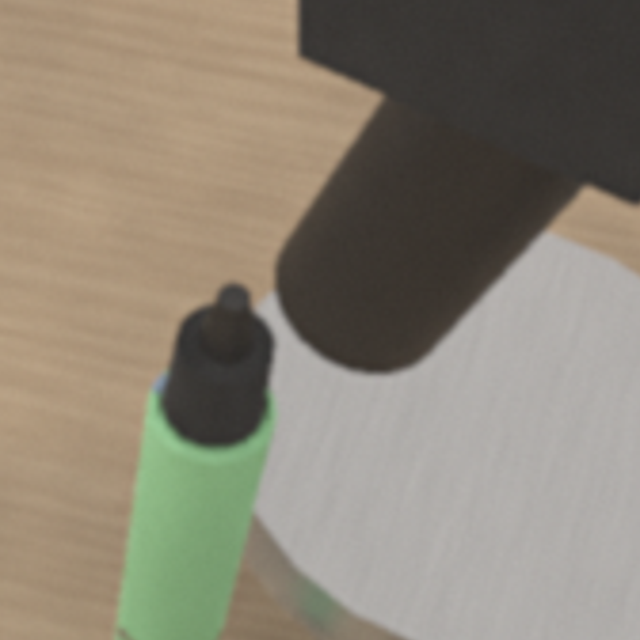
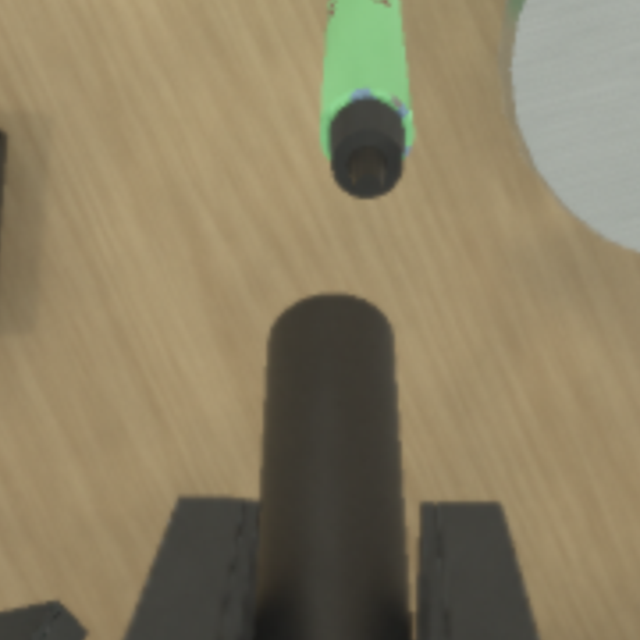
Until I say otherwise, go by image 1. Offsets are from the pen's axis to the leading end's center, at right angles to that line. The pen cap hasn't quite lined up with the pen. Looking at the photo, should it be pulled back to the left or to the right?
It should be pulled back to the left.
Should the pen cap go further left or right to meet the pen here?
left
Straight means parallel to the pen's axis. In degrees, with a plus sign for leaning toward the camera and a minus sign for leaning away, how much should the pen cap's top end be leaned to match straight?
-4°
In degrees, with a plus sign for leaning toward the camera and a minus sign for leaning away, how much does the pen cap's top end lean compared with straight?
+4°
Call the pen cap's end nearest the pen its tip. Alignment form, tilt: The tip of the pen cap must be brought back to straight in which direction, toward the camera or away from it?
The tip must be brought back 4° toward the camera.
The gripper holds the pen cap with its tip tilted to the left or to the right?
The tip is tilted to the left.
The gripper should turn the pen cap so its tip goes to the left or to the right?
So the tip goes to the right.
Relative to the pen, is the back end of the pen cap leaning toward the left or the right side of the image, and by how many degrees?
Toward the right side, 13 degrees
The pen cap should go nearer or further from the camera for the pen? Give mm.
Further, 7.5 mm.
